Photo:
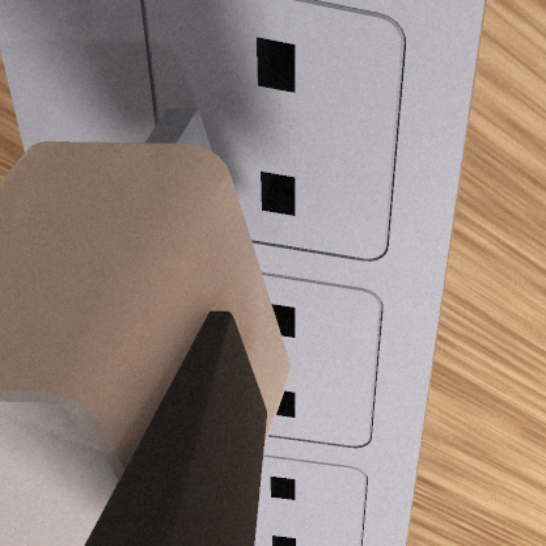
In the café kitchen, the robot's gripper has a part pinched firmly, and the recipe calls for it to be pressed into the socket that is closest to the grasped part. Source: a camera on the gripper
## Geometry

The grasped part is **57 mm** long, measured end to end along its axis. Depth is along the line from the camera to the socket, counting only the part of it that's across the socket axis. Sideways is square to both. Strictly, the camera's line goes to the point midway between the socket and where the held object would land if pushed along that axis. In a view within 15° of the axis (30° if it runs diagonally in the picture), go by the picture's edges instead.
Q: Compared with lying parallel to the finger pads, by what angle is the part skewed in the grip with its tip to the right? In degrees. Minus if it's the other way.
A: 2
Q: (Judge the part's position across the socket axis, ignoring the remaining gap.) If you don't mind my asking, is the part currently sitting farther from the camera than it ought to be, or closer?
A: farther
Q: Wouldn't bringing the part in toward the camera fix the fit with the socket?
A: Yes
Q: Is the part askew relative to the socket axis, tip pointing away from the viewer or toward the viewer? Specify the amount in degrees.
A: Toward, 1°
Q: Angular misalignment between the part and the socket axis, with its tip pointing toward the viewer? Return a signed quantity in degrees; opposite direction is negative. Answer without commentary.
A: 1
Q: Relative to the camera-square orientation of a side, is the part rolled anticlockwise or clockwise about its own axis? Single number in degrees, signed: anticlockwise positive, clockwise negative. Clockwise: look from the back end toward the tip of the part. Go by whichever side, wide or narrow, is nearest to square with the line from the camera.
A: 36
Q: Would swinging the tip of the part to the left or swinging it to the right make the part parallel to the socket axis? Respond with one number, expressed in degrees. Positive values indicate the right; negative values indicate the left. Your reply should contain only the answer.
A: -1
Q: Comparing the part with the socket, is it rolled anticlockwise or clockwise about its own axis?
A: Anticlockwise
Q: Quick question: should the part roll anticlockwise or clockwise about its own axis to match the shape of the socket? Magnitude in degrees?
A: Clockwise, 12°
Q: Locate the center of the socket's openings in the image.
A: [277, 133]
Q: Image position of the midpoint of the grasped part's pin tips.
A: [214, 195]
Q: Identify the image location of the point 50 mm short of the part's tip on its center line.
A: [65, 474]
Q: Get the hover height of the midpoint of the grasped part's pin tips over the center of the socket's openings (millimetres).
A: 10.3 mm
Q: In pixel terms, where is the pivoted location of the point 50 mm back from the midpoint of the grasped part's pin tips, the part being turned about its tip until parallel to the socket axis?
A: [80, 474]
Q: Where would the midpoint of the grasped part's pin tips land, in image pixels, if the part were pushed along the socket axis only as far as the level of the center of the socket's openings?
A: [233, 155]
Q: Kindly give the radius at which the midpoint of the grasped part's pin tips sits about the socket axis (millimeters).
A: 8.3 mm
